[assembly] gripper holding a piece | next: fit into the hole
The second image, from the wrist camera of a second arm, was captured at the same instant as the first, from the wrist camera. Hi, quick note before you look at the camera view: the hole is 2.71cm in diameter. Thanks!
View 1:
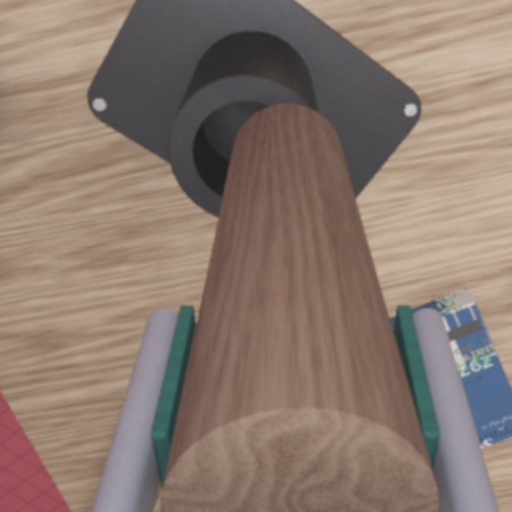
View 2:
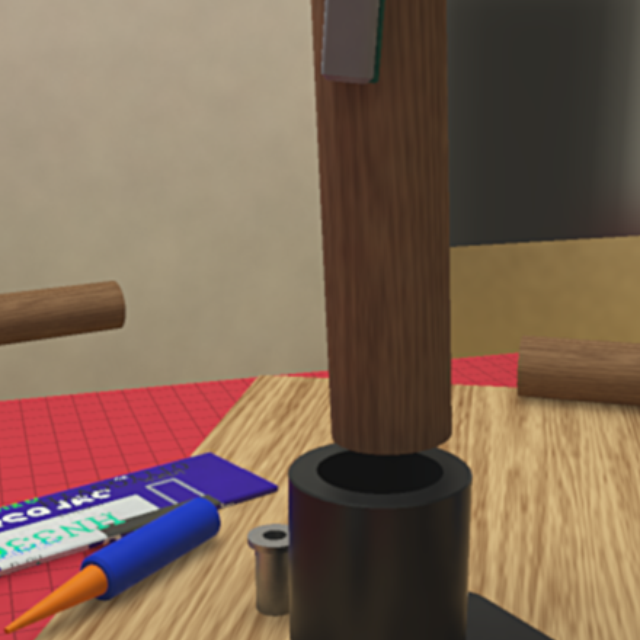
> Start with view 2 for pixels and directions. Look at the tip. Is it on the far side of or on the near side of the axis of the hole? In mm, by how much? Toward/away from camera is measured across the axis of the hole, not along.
far side, 9.7 mm

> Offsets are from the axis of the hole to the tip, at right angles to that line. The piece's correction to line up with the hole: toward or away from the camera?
Toward

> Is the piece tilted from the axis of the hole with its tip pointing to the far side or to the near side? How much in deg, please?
0°

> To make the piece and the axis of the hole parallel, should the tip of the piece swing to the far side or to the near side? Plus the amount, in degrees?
0°

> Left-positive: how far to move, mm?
2.4 mm

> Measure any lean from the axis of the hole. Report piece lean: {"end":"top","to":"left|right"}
{"end":"top","to":"left"}
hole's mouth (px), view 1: (247, 154)
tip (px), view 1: (287, 157)
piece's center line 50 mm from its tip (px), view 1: (290, 251)
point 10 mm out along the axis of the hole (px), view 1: (245, 169)
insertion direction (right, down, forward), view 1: [-0.03, -0.50, 0.86]
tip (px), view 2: (391, 433)
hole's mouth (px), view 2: (379, 469)
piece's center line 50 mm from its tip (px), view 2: (384, 205)
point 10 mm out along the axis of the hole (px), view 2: (380, 425)
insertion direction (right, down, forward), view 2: [0.00, 0.96, 0.29]
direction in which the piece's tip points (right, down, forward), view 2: [0.05, 0.96, 0.28]
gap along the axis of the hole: 4.8 mm
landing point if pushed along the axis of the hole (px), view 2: (391, 453)
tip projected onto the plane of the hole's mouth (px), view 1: (286, 151)
